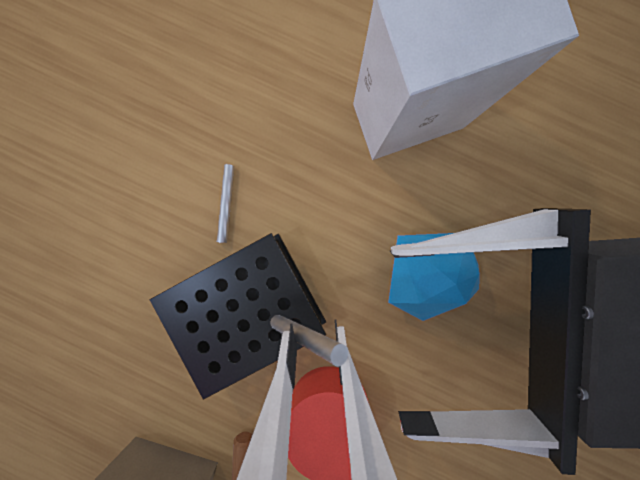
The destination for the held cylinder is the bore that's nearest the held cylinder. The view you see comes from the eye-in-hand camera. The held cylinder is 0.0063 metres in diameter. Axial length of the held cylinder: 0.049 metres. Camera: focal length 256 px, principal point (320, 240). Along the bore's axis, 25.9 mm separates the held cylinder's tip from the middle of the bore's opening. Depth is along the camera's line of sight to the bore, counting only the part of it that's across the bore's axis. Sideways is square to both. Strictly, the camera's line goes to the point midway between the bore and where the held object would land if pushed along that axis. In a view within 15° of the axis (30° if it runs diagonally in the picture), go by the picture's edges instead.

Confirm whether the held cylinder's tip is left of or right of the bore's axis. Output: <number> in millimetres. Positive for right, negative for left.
2
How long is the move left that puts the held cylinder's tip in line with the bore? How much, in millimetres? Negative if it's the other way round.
2
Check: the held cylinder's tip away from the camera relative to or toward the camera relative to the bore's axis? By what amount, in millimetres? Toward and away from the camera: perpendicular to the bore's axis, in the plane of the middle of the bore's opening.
0 mm
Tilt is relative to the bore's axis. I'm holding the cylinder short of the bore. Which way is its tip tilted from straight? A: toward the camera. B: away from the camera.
B
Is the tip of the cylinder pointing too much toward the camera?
No
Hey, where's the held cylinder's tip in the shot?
(277, 321)
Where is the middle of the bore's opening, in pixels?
(283, 304)
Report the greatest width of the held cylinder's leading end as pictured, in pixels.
15 px
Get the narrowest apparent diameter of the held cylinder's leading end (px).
12 px
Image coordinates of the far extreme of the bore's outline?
(280, 309)
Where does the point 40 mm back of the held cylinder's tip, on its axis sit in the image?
(323, 346)
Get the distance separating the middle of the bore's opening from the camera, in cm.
14.8 cm
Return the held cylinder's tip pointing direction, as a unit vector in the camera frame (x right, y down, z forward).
[-0.52, 0.07, 0.85]
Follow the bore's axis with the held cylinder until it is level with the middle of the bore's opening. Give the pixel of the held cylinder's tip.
(286, 306)
